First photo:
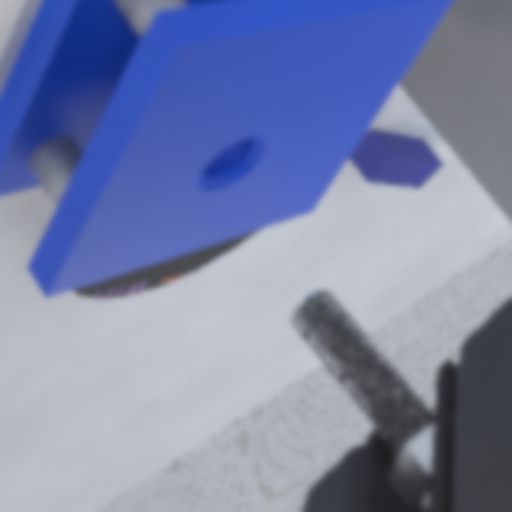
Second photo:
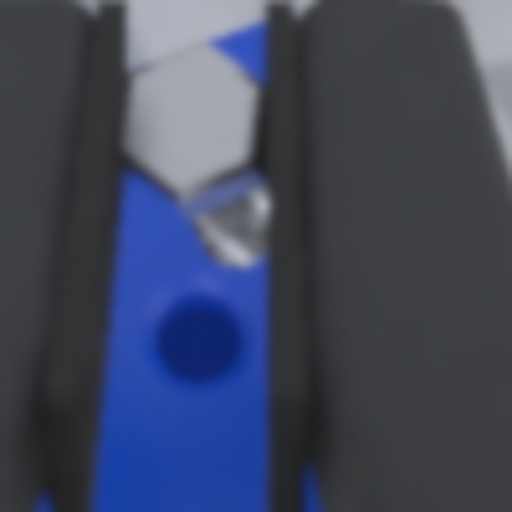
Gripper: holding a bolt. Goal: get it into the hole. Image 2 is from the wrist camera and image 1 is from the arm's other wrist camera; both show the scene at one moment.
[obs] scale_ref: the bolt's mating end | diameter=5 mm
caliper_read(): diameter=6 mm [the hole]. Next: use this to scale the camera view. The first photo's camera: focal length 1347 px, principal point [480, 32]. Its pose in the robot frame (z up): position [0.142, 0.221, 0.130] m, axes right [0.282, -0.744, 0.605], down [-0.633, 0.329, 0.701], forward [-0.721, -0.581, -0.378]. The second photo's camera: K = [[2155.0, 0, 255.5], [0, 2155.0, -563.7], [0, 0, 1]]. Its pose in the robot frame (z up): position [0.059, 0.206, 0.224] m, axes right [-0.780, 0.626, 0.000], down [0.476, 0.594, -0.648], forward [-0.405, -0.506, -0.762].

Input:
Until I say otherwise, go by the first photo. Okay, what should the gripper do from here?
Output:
Swing the bolt's rear end 3.8 degrees to the left and 7.4 degrees further from the camera, pivoting on its tip. Shift the bolt 1.9 mm to the right and 2.4 mm nearer to the camera. Then guide it straight in.
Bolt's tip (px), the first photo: [310, 306]
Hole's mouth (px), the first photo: [232, 164]
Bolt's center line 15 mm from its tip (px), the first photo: [407, 423]
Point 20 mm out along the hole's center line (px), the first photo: [348, 324]
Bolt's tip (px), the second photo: [237, 227]
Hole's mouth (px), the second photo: [198, 332]
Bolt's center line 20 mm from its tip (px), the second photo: [193, 127]
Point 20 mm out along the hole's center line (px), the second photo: [192, 223]
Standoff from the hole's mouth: 15.7 mm
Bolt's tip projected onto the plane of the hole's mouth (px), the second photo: [239, 312]
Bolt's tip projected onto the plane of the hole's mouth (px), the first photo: [222, 183]
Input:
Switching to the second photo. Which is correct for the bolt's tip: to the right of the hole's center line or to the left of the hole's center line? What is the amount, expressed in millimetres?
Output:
Right, 2.8 mm
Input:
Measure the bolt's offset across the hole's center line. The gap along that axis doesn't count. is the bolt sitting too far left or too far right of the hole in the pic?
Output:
too far right
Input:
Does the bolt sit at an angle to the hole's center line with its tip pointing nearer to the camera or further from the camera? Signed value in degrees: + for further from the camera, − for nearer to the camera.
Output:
4.7
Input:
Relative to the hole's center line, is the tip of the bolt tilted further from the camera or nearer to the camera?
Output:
Further
